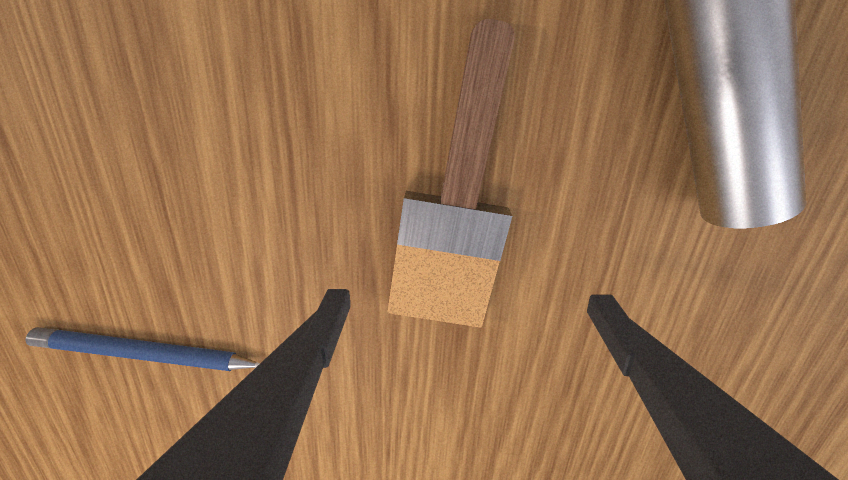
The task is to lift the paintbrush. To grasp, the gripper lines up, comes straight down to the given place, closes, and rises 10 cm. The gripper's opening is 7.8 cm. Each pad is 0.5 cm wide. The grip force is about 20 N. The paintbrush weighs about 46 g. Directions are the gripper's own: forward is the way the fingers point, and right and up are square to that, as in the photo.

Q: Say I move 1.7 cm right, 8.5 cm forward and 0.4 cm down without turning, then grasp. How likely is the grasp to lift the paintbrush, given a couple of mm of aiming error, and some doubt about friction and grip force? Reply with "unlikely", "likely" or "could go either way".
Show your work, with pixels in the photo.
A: Open fingertips: (416, 218) and (565, 220)
Their height above the table: 0.6 cm
Way in: a finger hits the paintbrush at (414, 217).
Answer: unlikely

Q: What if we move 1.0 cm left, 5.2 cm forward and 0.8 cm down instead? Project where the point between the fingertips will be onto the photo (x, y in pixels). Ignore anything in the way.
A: (438, 252)

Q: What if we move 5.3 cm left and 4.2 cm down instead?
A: (323, 391)

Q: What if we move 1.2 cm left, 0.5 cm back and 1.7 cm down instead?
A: (429, 350)

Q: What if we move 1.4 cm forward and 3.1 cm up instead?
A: (469, 196)

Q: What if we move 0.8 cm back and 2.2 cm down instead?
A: (466, 369)

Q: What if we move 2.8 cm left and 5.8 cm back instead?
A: (343, 461)

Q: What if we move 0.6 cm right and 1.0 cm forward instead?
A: (483, 285)

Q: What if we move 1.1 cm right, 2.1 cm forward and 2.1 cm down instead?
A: (489, 316)
